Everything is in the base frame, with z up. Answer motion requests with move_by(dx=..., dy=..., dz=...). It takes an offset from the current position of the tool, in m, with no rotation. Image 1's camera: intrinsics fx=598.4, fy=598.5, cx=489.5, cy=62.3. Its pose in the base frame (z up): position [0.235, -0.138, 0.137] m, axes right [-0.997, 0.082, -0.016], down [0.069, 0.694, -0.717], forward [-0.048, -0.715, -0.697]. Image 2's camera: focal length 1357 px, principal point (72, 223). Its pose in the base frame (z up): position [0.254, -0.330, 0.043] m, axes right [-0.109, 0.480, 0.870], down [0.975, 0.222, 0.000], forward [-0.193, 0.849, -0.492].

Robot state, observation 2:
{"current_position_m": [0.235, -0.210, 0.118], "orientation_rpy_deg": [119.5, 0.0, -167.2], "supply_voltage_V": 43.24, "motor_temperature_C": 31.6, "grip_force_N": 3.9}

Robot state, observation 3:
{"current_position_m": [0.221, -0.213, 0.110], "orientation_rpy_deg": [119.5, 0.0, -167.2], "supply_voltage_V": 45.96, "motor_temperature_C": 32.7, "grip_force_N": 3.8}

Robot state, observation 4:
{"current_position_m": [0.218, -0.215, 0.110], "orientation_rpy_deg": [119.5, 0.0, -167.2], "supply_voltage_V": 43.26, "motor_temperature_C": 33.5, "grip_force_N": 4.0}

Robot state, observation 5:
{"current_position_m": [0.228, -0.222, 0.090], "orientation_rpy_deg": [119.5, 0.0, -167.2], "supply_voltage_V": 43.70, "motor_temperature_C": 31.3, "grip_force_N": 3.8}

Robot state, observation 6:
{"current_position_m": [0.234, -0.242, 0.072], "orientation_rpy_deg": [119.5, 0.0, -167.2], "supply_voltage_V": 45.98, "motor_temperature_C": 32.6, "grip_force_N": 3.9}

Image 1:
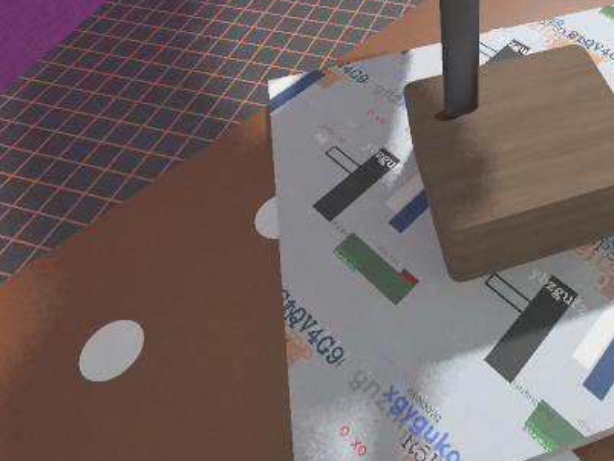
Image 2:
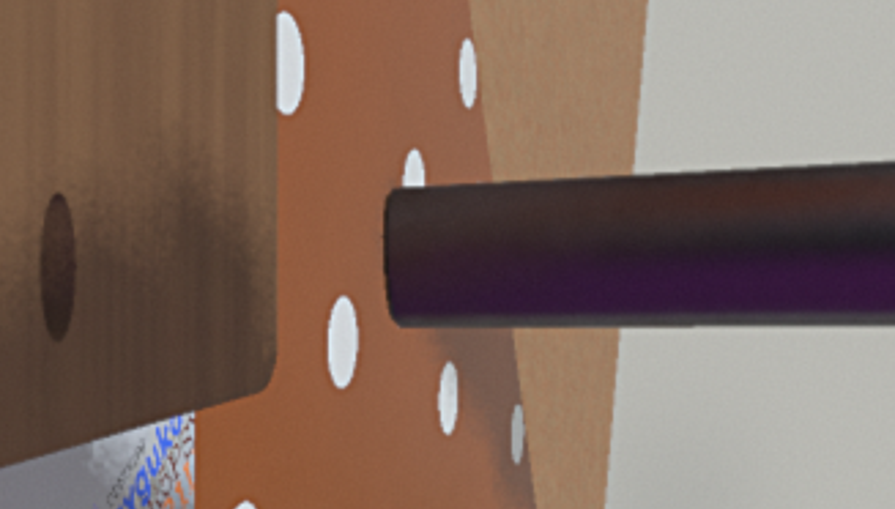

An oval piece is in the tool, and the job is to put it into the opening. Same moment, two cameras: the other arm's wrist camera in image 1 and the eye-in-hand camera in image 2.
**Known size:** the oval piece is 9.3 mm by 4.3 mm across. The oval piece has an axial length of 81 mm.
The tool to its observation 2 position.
move_by(dx=0.001, dy=0.032, dz=0.046)

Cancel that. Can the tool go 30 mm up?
move_by(dx=0.000, dy=0.000, dz=0.030)

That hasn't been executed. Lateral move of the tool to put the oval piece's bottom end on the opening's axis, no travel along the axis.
move_by(dx=0.004, dy=-0.014, dz=0.000)
